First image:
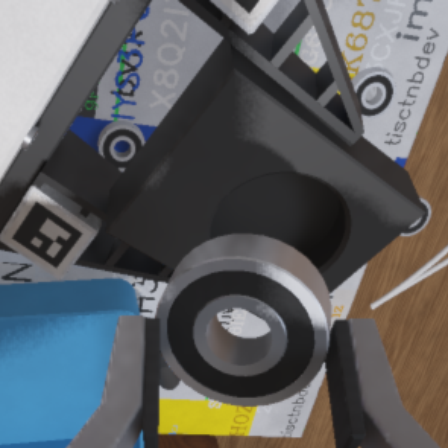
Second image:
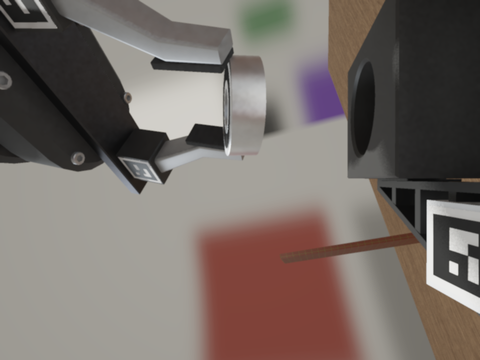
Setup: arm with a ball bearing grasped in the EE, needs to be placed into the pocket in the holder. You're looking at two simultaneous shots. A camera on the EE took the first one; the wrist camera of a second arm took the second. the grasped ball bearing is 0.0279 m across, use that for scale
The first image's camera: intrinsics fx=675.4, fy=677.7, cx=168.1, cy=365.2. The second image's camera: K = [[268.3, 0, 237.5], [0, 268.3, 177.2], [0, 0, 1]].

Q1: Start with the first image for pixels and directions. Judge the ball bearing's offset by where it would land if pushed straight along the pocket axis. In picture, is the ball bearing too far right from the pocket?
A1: No
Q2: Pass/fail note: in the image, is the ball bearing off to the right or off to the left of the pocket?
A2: Off to the left
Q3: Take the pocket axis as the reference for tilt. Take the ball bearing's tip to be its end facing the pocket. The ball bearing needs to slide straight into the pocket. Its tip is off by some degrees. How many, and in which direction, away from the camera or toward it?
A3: 15 degrees, away from the camera.
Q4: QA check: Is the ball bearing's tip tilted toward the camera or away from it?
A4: The tip is tilted 15° away from the camera.
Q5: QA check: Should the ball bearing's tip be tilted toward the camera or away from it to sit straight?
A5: The tip should be tilted 15° toward the camera.
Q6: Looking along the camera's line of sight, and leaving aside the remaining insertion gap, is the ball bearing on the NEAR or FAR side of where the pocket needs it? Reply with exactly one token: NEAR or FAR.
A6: NEAR
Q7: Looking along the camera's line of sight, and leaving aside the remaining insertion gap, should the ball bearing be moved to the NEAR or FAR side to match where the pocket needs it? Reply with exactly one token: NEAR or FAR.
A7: FAR
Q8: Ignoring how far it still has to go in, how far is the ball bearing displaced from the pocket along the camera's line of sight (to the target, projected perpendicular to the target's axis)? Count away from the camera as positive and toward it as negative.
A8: -10 mm
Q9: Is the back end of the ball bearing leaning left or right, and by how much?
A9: Left, 11°
